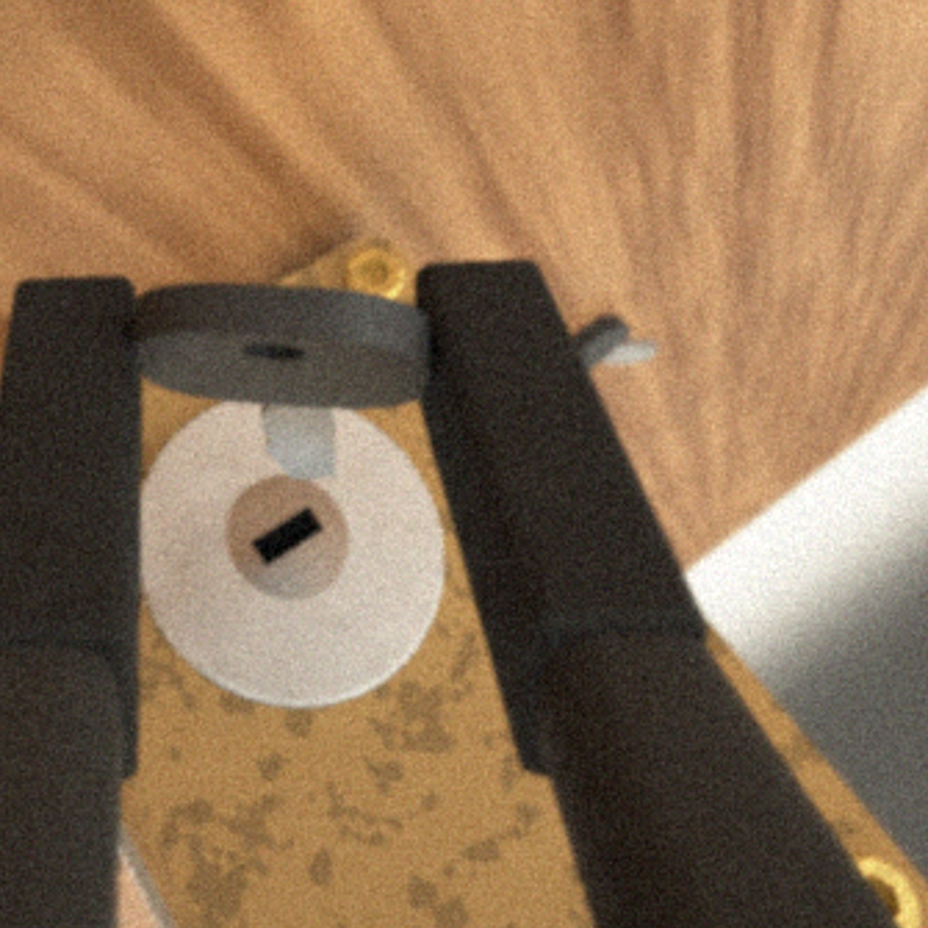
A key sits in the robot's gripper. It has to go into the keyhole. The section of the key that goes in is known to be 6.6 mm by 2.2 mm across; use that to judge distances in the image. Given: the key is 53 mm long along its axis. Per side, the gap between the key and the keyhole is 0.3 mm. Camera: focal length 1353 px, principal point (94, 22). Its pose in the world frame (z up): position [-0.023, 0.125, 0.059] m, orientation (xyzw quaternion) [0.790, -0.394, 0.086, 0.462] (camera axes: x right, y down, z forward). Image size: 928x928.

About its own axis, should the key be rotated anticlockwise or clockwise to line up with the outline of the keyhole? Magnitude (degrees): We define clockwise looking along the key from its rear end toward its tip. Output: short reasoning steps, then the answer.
Across its tip, its midline runs from (291, 466) to (312, 468)
Matched to the keyhole, that would run from (292, 473) to (310, 461)
So it's rolled about 37° clockwise
So: anticlockwise, 37 degrees

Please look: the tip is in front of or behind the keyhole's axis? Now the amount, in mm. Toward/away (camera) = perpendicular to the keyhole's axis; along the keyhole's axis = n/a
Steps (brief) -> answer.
Tip at (301, 467), keyhole at (287, 535)
Gap along the axis ≈ 13.9 mm
Pushed straight in, it lands at (290, 516)
Its miss has a component of 19.4 px away from the viewer
Scale that way ≈ 9.64 px/mm
Offset = 19.4 / 9.64 = 2.0 mm
So: behind, 2.0 mm

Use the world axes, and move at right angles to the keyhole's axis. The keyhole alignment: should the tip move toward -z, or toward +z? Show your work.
Move to the right ≈ 0.1 mm, along [0.55, -0.40, 0.73]
Move away from the viewer ≈ -2.0 mm, along [0.59, -0.43, -0.68]
z: 0.1 × 0.73 + -2.0 × -0.68 = 1.4 mm
So: +z

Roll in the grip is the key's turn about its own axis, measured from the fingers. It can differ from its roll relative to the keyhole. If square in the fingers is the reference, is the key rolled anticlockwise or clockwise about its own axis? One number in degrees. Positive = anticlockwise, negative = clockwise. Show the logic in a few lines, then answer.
Across its tip, its midline runs from (291, 466) to (312, 468)
Square in the fingers, that would run from (291, 467) to (311, 466)
So it's rolled about 7° clockwise
So: -7

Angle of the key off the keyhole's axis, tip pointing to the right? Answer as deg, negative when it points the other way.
4

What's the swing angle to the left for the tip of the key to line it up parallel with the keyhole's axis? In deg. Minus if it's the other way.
4

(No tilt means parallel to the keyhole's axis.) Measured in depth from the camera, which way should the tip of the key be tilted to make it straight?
Toward the camera

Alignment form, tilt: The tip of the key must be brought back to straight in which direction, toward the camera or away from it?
The tip must be brought back 12° toward the camera.

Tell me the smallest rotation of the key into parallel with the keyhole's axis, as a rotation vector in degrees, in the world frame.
[-4, 3, -12]

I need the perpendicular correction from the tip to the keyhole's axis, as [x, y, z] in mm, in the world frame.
[-1.2, 0.8, 1.4]
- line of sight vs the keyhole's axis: 19 degrees
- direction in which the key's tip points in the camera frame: [0.17, 0.47, 0.87]
